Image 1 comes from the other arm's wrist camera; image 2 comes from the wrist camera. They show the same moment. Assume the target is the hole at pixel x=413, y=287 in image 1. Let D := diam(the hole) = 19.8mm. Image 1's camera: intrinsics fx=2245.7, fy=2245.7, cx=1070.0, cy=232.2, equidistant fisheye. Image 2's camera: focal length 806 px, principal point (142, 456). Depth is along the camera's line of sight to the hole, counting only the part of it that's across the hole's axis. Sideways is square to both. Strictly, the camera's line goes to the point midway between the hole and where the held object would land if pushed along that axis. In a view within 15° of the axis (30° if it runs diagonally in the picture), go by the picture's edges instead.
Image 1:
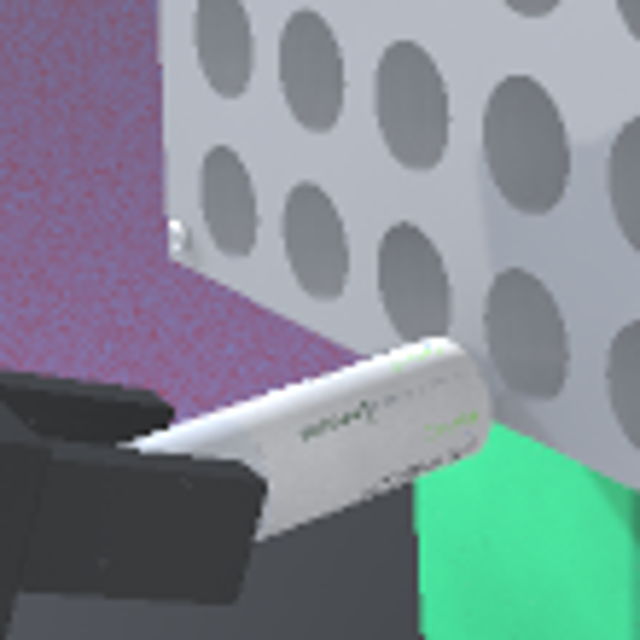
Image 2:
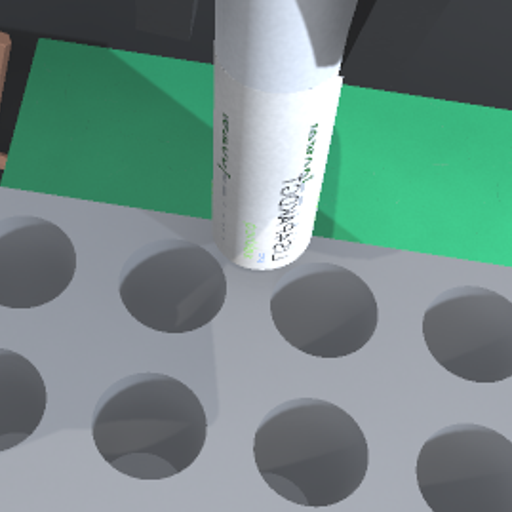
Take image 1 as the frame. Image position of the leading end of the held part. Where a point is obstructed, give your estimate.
(451, 397)
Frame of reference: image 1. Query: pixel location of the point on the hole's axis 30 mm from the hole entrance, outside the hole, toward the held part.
(244, 328)
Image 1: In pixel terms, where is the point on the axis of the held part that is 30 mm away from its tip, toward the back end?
(295, 455)
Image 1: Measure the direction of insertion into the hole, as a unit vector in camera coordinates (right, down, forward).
[0.63, -0.18, 0.75]
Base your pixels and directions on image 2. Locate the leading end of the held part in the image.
(261, 229)
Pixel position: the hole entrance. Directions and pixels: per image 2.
(324, 309)
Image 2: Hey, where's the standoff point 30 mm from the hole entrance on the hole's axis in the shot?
(375, 205)
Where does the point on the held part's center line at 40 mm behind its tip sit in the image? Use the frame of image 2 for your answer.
(280, 49)
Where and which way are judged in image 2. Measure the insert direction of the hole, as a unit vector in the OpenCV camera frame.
[-0.04, 0.33, 0.94]
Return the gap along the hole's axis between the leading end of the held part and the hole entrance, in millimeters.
2.8 mm
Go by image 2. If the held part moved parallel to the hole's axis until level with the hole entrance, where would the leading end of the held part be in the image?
(259, 238)
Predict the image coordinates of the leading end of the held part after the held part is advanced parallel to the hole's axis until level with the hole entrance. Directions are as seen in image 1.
(467, 392)
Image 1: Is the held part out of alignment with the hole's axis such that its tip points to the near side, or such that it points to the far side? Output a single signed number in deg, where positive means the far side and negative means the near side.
5.7
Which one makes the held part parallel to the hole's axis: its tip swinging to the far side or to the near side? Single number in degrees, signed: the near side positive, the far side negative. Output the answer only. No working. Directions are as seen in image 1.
5.7
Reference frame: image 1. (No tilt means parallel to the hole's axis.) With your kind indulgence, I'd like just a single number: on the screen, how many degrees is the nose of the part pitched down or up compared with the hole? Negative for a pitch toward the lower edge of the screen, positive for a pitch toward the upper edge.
+3.2°
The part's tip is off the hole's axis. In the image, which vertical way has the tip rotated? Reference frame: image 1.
Up
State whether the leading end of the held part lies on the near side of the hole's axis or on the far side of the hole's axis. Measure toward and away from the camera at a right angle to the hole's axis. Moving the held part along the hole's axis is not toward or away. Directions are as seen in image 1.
Near side
